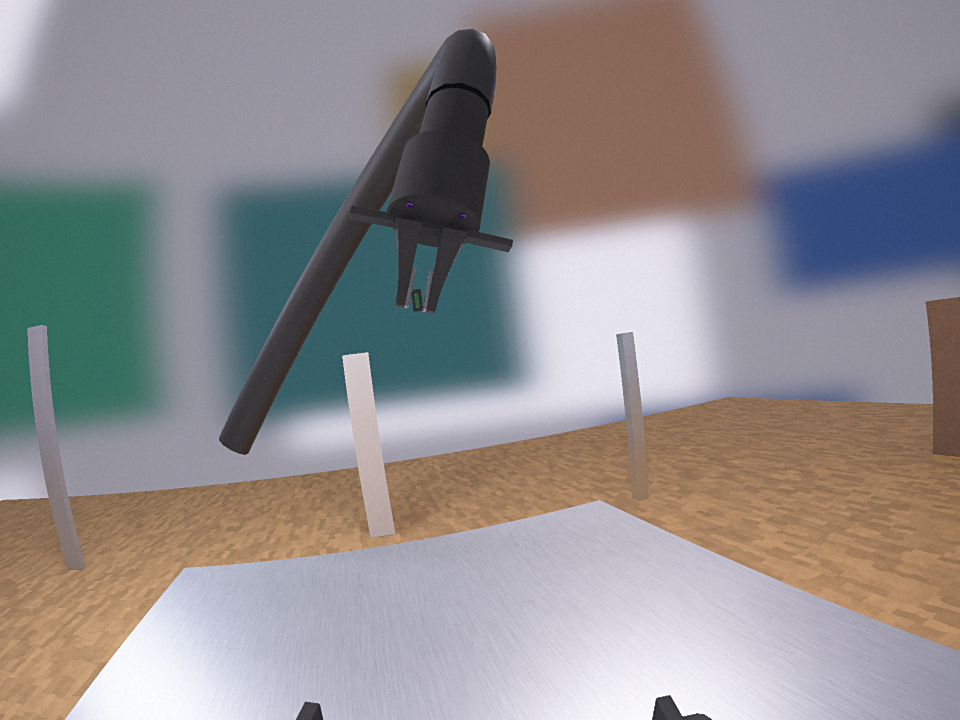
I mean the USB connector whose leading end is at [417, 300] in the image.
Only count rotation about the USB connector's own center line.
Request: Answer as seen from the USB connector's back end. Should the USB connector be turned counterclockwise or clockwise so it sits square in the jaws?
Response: Counterclockwise

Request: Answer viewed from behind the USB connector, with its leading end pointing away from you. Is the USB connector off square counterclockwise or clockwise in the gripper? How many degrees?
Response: 18° clockwise

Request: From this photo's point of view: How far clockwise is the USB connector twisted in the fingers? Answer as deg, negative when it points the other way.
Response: -18

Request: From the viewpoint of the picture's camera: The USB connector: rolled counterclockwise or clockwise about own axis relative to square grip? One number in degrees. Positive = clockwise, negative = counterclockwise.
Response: -18
